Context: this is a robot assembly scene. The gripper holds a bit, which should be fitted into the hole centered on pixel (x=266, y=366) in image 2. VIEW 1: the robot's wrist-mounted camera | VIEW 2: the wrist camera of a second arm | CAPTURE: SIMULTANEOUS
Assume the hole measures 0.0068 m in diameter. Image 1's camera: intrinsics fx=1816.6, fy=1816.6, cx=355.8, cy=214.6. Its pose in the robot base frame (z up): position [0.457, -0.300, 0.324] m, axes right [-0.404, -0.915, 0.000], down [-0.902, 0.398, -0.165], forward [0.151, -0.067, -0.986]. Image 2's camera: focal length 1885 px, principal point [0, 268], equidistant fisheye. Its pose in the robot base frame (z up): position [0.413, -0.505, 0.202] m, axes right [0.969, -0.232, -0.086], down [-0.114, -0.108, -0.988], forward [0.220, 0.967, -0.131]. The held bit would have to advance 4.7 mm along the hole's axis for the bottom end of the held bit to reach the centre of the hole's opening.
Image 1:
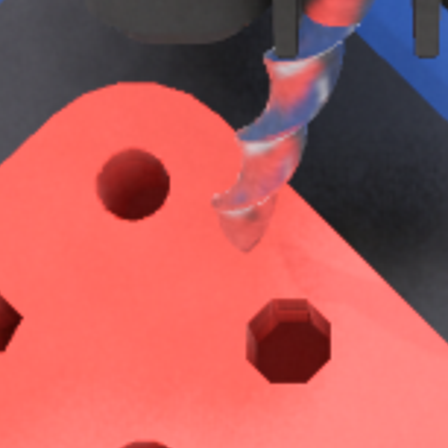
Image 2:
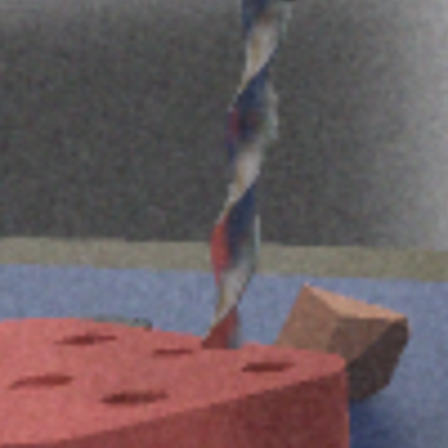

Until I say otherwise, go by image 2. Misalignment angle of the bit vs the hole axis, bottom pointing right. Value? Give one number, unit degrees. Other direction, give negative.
-11

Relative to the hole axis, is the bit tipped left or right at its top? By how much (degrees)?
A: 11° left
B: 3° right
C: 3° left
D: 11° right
D

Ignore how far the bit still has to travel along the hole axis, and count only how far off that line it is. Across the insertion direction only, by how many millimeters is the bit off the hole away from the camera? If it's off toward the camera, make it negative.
-9.5 mm

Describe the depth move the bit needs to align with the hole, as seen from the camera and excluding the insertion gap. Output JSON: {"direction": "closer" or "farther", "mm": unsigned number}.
{"direction": "farther", "mm": 9.5}

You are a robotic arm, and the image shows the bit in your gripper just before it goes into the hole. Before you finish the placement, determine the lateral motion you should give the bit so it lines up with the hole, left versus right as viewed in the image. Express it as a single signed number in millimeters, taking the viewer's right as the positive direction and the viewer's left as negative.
+5.2 mm

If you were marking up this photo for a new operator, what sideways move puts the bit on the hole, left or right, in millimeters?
Right, 5.2 mm

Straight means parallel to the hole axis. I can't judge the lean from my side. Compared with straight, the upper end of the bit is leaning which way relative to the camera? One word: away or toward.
toward

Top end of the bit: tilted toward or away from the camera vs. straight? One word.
toward

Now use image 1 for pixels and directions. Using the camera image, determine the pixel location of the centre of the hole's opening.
[133, 184]

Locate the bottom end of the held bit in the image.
[234, 225]

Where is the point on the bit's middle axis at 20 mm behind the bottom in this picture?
[271, 136]

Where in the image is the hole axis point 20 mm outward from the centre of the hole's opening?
[104, 140]

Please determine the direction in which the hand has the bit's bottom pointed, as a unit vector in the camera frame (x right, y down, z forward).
[-0.21, 0.36, 0.91]

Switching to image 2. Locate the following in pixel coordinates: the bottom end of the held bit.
[221, 345]

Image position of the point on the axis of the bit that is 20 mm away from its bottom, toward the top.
[243, 184]

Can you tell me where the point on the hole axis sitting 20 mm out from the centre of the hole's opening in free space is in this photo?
[255, 204]

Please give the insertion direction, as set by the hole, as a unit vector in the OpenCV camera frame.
[0.09, 0.99, 0.13]

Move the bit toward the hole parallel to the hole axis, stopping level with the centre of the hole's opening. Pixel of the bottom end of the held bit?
[224, 385]

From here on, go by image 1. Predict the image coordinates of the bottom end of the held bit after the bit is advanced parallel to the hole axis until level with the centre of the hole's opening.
[237, 233]
